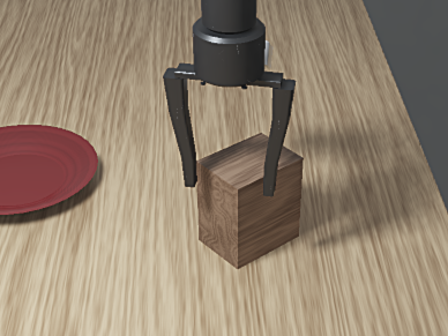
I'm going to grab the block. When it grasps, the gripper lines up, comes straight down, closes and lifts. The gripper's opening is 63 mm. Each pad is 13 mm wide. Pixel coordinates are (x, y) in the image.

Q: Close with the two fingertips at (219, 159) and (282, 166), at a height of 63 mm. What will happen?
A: It slips out as the fingers close.
